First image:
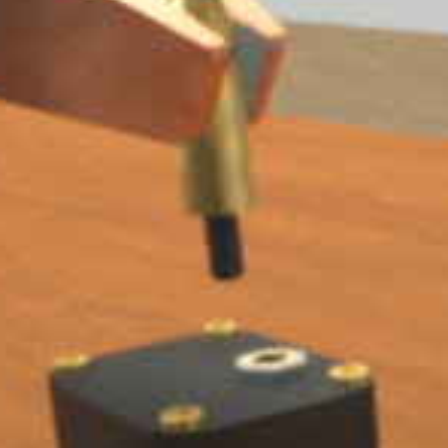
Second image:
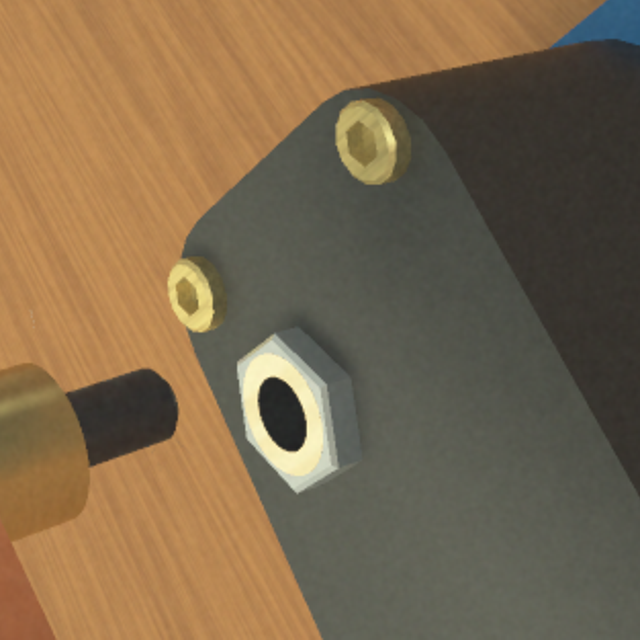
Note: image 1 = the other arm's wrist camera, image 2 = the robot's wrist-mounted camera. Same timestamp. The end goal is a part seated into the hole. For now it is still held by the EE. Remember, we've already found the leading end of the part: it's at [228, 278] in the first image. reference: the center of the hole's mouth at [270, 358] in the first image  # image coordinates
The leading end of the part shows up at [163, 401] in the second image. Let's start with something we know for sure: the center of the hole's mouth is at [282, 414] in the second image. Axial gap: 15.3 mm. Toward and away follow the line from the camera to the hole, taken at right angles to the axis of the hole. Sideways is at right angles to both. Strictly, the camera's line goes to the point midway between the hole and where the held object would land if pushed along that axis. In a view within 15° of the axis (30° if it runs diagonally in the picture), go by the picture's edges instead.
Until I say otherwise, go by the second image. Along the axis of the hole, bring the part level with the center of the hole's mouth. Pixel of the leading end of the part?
[314, 355]
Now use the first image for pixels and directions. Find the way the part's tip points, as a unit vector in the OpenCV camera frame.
[0.10, 0.96, 0.26]
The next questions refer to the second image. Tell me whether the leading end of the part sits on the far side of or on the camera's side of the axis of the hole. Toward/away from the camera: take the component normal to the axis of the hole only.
camera's side
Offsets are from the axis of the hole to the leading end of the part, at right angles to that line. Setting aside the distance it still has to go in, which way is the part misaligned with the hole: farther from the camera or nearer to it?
Nearer
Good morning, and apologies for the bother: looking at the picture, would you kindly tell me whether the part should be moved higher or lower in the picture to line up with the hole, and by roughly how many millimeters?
Lower, by 3.6 mm
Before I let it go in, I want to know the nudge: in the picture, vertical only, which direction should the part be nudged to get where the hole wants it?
Down
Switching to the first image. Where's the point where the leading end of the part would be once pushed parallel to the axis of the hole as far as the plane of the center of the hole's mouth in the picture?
[238, 370]
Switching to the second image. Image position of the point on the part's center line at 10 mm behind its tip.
[55, 437]
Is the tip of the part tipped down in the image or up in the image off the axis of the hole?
up
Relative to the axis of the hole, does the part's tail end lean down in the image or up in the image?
down
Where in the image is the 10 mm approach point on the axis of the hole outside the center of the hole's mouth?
[187, 444]
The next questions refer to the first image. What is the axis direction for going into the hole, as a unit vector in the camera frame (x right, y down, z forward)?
[0.09, 0.95, 0.29]
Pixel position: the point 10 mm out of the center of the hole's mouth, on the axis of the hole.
[264, 300]
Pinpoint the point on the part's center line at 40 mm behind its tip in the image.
[197, 21]
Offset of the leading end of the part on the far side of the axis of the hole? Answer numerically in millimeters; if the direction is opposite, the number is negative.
-5.4
